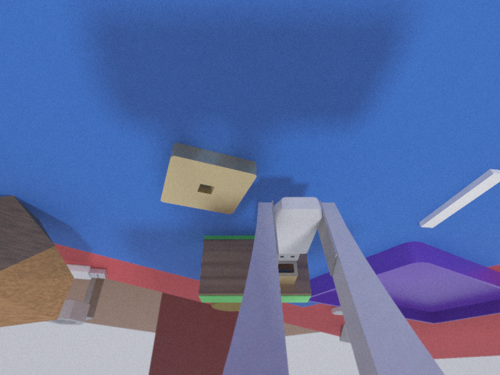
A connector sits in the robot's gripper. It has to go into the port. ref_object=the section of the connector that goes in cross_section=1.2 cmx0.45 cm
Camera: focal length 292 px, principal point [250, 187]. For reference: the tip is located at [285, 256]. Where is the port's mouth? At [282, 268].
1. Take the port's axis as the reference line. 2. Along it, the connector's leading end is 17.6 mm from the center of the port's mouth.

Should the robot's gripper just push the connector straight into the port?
Yes. It's lined up and straight, so guide it straight in.
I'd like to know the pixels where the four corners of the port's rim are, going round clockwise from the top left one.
[271, 263], [293, 263], [294, 272], [271, 272]
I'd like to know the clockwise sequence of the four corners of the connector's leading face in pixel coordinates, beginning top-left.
[274, 252], [297, 252], [297, 260], [274, 260]
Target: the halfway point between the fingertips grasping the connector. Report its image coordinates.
[294, 210]
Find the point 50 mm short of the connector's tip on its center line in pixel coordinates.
[299, 207]
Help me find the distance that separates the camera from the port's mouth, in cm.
17.4 cm
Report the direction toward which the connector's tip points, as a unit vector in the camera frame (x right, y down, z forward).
[0.00, 0.57, 0.82]
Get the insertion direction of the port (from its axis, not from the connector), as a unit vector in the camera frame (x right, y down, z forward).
[0.00, 0.57, 0.82]
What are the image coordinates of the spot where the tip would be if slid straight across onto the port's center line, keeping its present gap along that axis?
[285, 256]
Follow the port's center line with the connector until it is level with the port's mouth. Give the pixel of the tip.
[282, 268]
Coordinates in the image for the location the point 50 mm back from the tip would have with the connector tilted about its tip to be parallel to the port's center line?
[299, 207]
